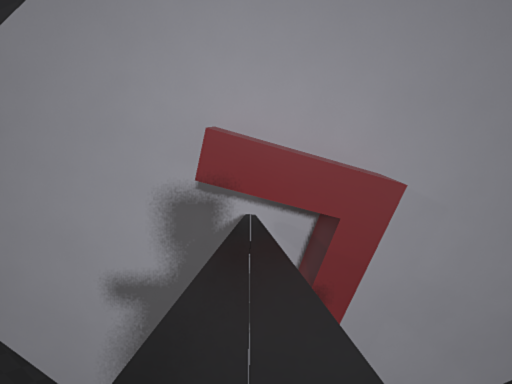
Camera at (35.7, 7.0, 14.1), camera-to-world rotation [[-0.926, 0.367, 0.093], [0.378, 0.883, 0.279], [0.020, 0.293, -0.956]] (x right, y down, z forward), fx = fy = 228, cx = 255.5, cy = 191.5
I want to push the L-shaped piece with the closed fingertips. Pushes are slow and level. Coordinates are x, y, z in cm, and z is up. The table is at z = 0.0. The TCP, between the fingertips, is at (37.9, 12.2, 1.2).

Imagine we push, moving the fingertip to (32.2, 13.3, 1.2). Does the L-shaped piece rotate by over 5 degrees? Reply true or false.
true
